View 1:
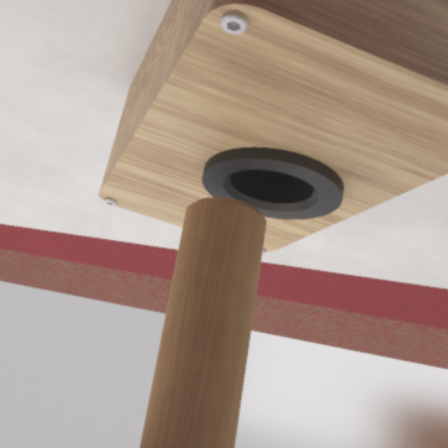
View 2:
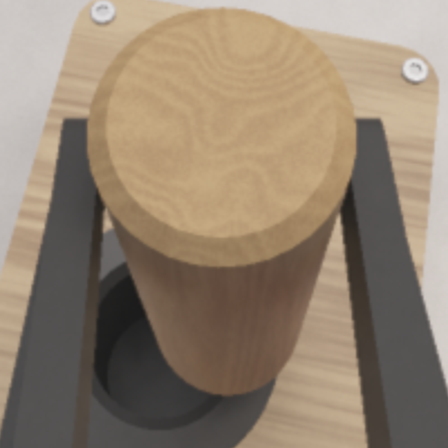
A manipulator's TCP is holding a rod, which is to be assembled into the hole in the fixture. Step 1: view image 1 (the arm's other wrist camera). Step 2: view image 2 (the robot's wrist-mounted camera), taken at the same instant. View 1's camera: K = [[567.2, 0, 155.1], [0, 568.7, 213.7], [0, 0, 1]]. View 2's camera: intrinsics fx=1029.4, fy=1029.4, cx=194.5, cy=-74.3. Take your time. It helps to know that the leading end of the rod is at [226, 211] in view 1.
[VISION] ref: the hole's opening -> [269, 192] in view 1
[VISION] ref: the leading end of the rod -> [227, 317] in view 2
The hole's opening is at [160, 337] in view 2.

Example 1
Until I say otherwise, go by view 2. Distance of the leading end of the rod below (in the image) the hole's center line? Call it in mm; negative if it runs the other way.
-1.9

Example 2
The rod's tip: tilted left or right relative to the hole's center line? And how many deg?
Right, 2°

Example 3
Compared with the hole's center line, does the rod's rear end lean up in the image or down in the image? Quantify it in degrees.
0°
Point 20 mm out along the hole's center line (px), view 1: [259, 253]
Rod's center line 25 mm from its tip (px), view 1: [213, 290]
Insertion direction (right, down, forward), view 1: [0.23, -0.91, 0.33]
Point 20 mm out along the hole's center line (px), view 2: [156, 317]
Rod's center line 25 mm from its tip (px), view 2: [226, 286]
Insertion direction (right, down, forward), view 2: [0.00, 0.51, 0.86]
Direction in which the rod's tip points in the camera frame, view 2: [0.03, 0.51, 0.86]
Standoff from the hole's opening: 8.8 mm
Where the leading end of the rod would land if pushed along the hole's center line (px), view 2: [225, 326]
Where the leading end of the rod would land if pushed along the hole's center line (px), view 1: [232, 185]
